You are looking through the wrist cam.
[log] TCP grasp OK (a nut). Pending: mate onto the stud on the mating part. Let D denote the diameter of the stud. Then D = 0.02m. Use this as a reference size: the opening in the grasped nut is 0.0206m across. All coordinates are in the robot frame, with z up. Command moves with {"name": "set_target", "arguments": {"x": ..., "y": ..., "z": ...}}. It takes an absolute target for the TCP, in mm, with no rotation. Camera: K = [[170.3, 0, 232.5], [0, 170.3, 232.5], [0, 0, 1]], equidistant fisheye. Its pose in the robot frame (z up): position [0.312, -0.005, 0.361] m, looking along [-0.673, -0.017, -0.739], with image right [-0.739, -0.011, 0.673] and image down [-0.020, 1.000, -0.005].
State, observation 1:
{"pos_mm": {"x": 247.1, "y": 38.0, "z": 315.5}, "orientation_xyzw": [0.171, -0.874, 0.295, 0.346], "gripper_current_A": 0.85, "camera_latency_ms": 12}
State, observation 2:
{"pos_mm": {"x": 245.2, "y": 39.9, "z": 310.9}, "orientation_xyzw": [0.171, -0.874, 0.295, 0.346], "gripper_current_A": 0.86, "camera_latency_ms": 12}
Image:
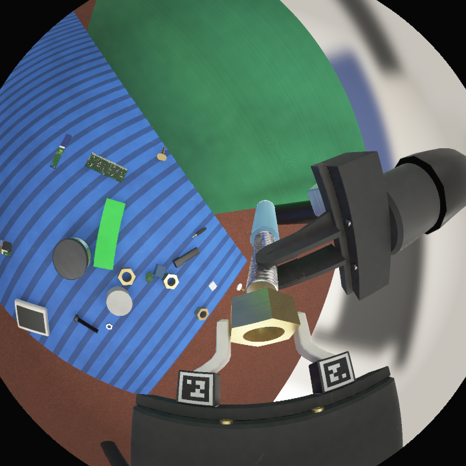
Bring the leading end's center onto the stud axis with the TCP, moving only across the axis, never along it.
{"name": "set_target", "arguments": {"x": 245.2, "y": 40.0, "z": 310.9}}
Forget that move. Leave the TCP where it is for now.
{"name": "set_target", "arguments": {"x": 245.2, "y": 39.9, "z": 310.9}}
